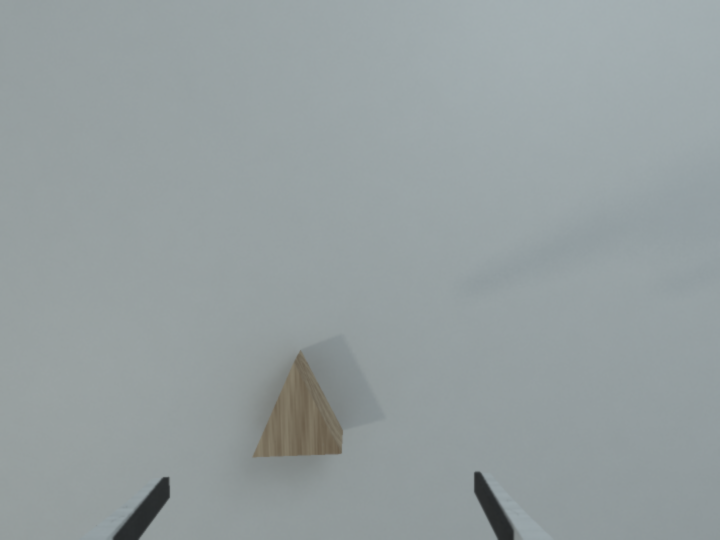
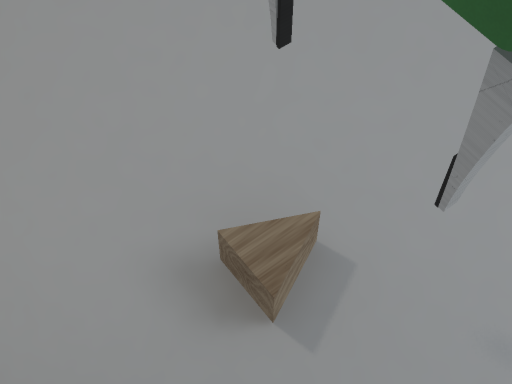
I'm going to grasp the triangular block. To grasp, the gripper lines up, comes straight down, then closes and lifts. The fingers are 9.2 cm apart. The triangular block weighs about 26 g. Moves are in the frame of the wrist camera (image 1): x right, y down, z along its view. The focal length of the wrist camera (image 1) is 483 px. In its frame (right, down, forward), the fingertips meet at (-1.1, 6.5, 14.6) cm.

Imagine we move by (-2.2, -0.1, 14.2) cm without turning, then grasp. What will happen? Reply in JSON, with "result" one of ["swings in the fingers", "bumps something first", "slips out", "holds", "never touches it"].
{"result": "holds"}
